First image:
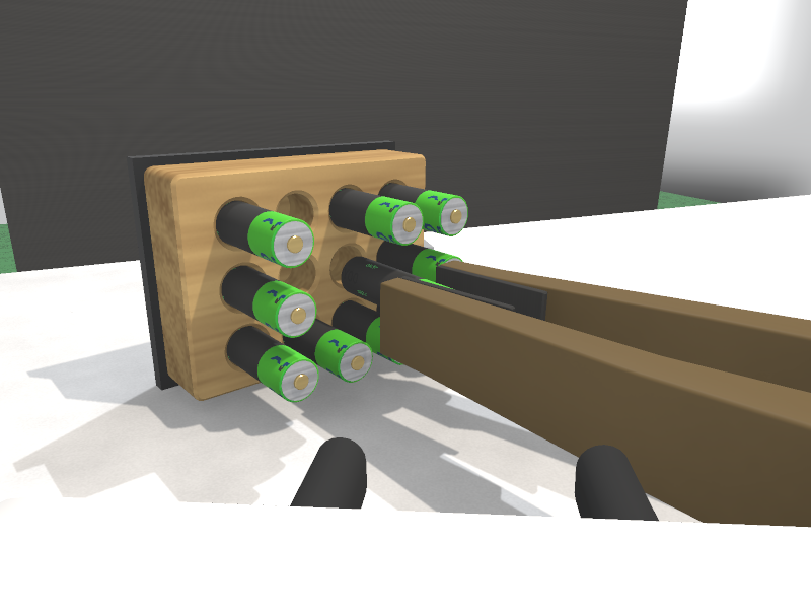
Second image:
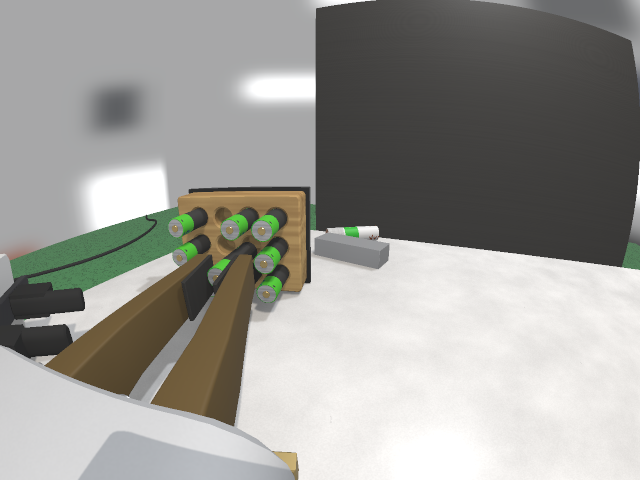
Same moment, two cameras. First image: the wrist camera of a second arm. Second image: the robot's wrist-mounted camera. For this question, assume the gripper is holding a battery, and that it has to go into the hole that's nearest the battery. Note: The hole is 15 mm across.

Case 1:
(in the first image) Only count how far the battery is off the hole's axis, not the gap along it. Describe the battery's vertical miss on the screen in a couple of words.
Too far down
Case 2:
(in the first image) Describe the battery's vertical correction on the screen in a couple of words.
Move it up
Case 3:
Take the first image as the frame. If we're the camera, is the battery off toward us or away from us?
away from us
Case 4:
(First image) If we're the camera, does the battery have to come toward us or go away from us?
toward us
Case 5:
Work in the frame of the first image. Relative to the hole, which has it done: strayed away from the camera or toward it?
away
